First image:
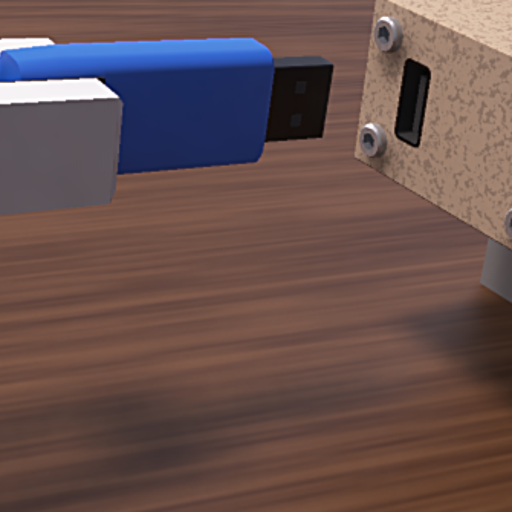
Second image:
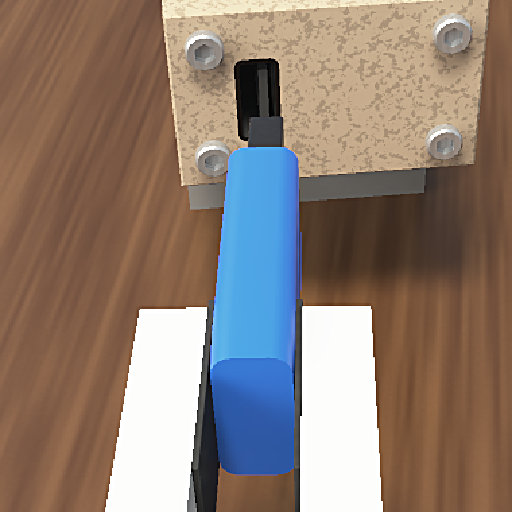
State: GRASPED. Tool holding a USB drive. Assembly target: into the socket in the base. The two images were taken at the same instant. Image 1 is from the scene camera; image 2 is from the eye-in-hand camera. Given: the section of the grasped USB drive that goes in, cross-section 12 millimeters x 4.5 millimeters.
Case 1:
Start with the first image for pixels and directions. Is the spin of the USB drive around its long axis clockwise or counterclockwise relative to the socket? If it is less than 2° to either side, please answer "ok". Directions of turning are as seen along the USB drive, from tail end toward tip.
ok
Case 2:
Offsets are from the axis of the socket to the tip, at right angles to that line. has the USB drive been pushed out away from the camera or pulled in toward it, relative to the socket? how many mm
pulled in toward the camera, 1.8 mm
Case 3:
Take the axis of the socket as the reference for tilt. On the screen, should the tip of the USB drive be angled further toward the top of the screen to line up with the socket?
Yes
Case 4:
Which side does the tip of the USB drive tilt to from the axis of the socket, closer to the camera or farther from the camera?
Closer
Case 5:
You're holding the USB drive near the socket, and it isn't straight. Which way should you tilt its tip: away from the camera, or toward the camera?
away
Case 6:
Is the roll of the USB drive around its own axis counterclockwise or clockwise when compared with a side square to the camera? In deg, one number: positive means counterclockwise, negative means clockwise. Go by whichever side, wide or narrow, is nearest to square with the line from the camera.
-22
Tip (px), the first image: (321, 96)
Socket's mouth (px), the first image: (412, 103)
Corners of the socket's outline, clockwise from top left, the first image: (407, 61), (428, 71), (416, 145), (396, 134)
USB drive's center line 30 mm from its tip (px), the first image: (148, 107)
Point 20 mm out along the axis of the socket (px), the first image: (317, 119)
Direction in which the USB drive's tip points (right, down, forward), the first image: [0.85, -0.14, 0.51]
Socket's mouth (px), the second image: (258, 101)
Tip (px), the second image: (268, 154)
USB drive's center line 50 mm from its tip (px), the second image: (255, 410)
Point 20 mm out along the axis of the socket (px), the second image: (268, 178)
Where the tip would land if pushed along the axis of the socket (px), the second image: (258, 78)
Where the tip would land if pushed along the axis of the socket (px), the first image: (416, 81)
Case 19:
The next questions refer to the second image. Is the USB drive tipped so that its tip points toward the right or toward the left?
Its tip points toward the right.
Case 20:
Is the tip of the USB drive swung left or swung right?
It's swung right.
